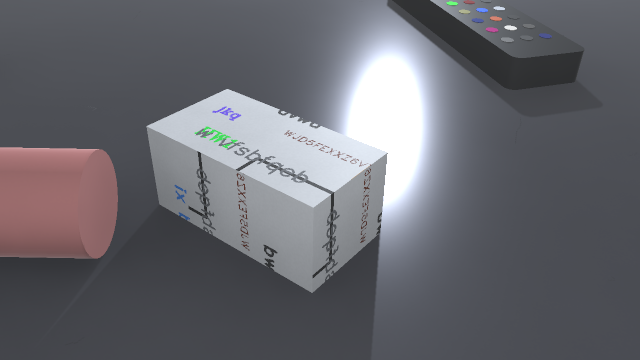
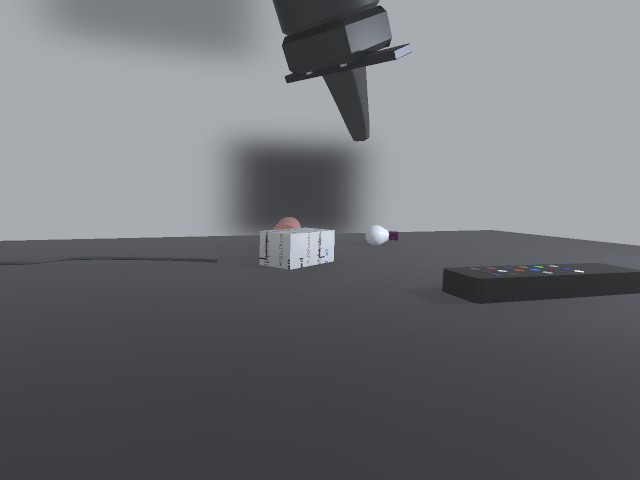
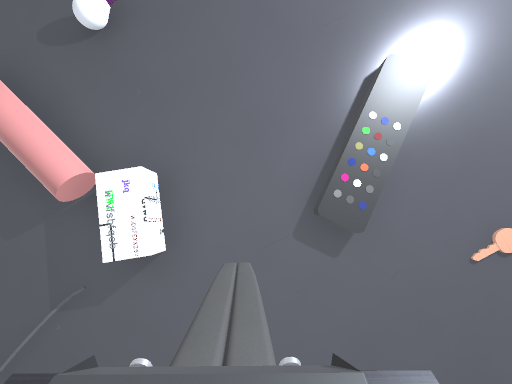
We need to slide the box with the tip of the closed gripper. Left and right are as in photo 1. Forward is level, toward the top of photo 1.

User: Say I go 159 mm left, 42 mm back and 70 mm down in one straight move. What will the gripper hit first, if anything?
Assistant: Nothing
